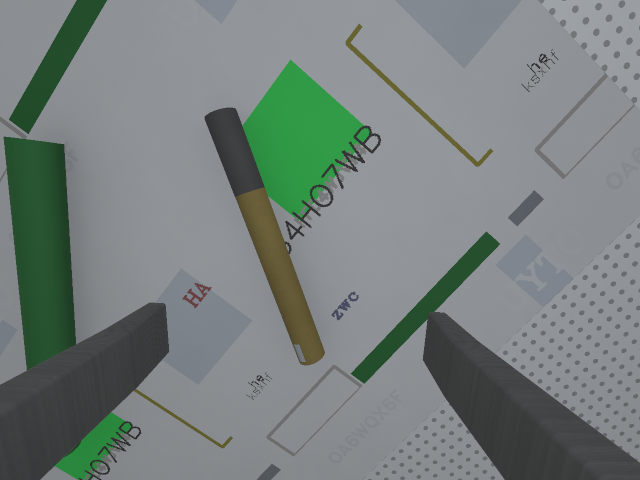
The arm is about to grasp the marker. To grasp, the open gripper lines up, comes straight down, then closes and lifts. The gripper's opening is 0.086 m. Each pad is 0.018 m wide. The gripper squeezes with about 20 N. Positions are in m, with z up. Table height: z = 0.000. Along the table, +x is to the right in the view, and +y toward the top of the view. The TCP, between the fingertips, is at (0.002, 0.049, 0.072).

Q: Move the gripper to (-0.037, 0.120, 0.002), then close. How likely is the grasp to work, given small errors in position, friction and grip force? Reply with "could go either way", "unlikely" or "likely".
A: likely

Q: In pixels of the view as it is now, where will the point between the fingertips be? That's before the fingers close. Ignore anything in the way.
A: (230, 138)

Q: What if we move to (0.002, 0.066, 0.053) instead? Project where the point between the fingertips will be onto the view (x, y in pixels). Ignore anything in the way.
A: (300, 265)

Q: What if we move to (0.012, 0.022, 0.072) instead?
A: (325, 402)

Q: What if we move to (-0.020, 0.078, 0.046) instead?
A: (245, 232)

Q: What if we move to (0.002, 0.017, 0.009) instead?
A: (306, 327)

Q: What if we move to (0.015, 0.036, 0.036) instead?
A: (330, 319)

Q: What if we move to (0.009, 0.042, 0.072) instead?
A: (315, 352)

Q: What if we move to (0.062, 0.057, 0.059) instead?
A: (460, 294)

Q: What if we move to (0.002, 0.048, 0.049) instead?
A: (301, 306)
